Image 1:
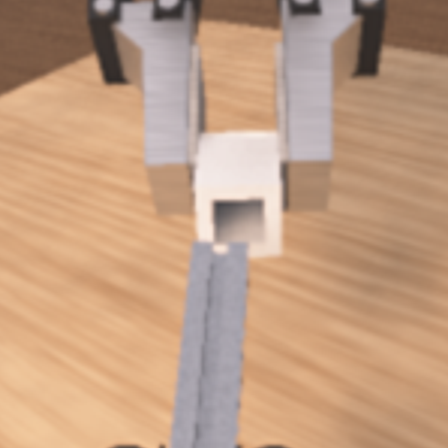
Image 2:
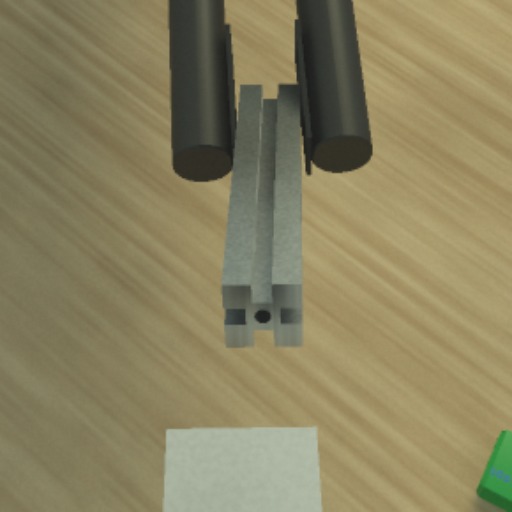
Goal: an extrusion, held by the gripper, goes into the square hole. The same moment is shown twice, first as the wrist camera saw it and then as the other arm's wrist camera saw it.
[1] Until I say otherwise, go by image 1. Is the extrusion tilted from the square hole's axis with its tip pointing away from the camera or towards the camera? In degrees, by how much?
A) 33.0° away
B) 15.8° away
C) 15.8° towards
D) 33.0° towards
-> C
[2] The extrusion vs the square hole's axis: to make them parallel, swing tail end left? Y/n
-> no
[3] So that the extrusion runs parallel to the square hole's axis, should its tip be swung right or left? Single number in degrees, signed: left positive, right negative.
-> 1.8
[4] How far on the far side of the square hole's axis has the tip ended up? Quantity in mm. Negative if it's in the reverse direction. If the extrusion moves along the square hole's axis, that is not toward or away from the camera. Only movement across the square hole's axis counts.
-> -3.6
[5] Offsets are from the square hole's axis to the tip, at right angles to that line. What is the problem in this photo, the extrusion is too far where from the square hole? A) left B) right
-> A
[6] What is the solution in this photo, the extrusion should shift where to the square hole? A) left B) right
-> B
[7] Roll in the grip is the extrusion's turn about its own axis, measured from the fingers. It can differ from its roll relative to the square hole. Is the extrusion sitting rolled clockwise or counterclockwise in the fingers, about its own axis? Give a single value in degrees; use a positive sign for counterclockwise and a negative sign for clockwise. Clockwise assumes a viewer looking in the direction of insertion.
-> 0.9
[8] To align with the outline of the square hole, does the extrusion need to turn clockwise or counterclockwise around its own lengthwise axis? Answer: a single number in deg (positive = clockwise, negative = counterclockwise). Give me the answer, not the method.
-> -2.6
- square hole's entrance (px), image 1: [239, 222]
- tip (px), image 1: [220, 260]
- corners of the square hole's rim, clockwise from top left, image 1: [211, 200], [264, 198], [266, 243], [213, 244]
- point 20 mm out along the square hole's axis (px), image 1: [237, 281]
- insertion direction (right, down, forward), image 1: [0.03, -0.54, 0.84]
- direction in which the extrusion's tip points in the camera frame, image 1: [0.07, -0.75, 0.66]
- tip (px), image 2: [262, 316]
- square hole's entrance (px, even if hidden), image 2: [242, 465]
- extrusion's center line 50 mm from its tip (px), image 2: [270, 126]
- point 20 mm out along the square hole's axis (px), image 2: [240, 325]
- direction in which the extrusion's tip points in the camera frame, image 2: [-0.04, 0.51, -0.86]
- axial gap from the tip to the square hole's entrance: 18.6 mm
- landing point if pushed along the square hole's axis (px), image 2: [266, 448]
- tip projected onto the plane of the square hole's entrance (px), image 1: [223, 206]
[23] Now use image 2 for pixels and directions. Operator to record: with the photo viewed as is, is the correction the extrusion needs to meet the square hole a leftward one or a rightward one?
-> Leftward
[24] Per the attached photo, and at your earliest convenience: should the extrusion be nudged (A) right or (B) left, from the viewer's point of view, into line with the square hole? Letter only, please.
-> B
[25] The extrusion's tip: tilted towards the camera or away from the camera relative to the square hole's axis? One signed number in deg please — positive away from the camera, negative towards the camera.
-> -15.6
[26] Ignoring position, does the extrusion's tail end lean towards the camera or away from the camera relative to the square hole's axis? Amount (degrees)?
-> away, 15.6°
